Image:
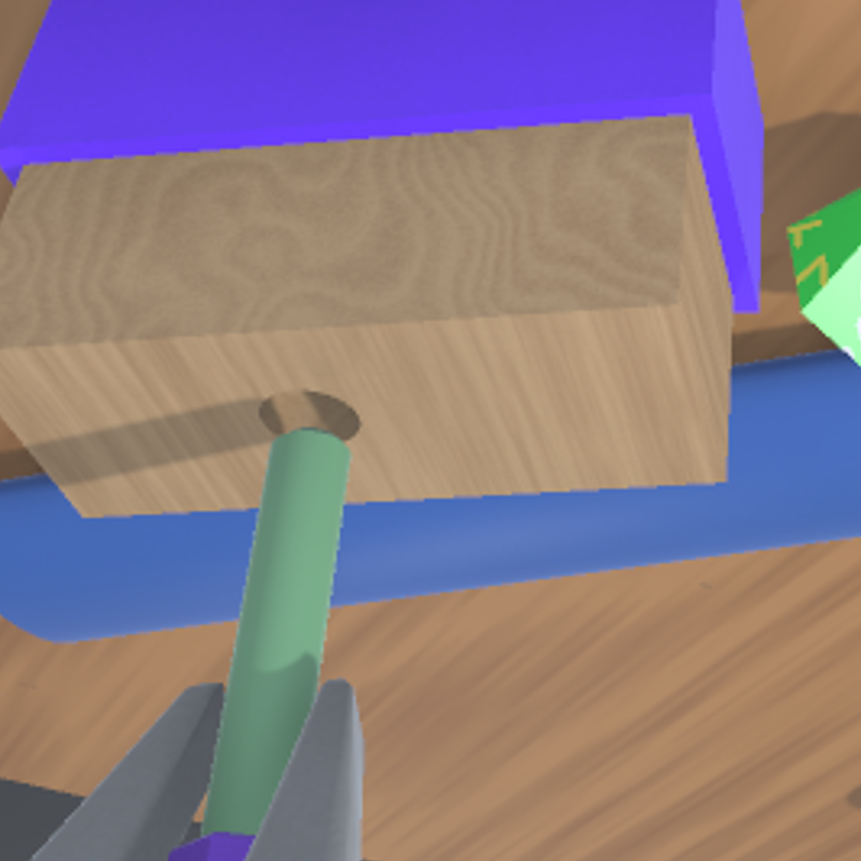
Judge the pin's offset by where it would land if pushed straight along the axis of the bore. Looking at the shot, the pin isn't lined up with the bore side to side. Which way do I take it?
Left

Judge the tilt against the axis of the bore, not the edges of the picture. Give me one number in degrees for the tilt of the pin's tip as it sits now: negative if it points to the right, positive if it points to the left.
+2.8°

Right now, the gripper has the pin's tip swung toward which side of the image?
Left

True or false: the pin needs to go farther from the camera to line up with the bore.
True

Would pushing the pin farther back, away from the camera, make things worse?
No

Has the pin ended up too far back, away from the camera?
No

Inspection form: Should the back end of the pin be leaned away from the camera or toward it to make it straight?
The back end should be leaned 1.7° away from the camera.

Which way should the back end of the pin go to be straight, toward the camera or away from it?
Away from the camera, by 1.7°.

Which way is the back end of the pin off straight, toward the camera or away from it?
Toward the camera, by 1.7°.
